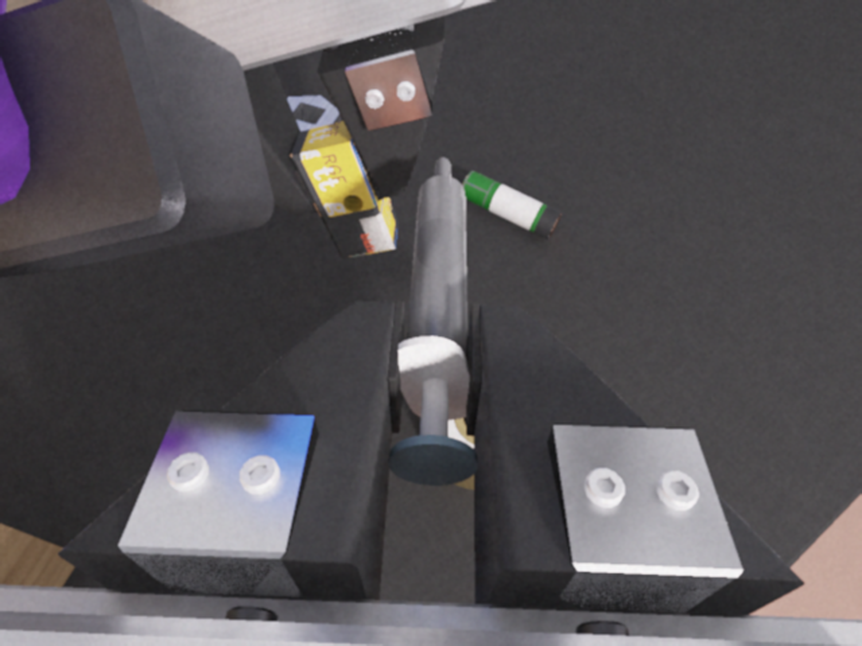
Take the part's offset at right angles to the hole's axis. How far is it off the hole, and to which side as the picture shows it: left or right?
23.8 mm to the right
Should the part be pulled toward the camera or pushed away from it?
pushed
